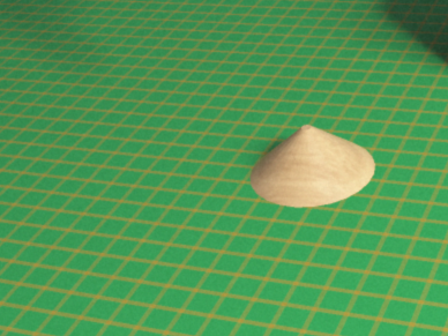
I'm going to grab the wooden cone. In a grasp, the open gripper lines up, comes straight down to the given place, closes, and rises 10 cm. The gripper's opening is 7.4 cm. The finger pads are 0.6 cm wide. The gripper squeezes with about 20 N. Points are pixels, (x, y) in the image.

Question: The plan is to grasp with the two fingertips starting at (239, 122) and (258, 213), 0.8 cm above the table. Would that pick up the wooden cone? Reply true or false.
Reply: false
